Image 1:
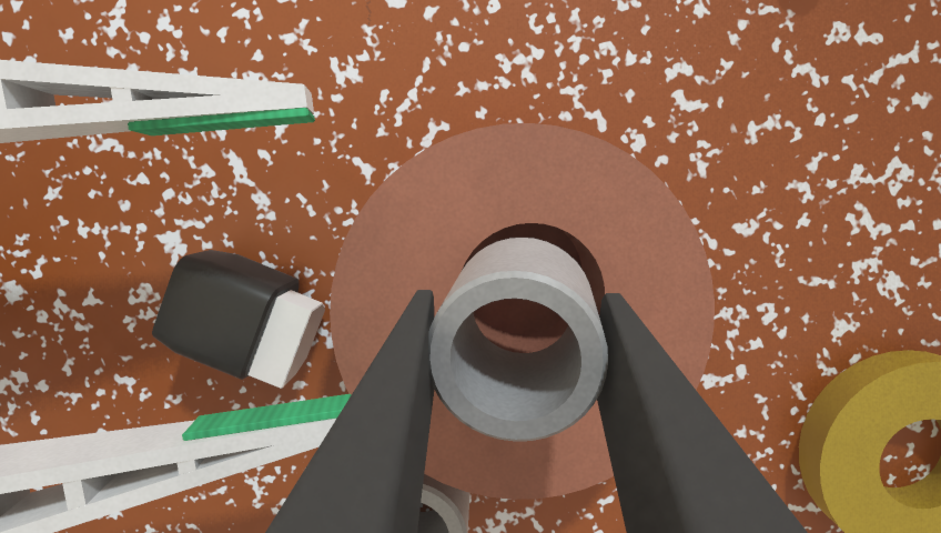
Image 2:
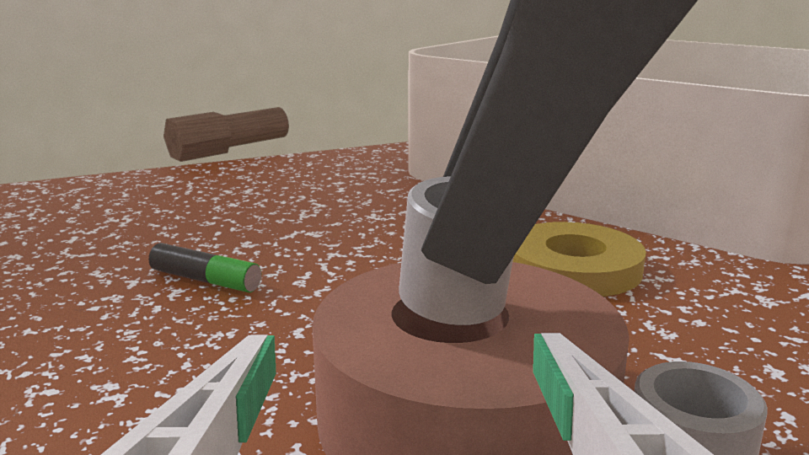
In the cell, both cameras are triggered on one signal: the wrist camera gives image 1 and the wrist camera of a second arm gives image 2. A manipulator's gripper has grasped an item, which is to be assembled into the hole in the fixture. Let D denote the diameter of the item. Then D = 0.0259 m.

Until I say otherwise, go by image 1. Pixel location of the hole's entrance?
(530, 297)

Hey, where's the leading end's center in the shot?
(522, 306)

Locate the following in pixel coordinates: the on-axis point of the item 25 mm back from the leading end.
(515, 359)

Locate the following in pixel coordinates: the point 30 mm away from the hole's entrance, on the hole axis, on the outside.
(547, 338)

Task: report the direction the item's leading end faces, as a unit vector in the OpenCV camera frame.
[0.12, -0.22, 0.97]

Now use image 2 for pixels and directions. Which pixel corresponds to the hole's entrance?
(450, 313)

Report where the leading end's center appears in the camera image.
(452, 294)

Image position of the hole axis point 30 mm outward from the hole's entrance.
(452, 198)

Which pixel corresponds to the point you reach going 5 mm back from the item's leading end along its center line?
(454, 276)

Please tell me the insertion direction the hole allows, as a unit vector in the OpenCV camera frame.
[0.00, 0.94, 0.35]

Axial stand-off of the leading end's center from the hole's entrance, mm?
6 mm

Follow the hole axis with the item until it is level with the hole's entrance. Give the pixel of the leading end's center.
(451, 317)

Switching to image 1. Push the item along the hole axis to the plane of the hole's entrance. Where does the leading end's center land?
(519, 299)

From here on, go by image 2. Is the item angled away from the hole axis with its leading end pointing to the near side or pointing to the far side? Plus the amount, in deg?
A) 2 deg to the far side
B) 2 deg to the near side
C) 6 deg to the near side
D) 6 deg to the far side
D

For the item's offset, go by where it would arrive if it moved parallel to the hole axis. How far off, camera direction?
2 mm too close to the camera.

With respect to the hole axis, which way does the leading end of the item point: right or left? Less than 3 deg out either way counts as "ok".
left
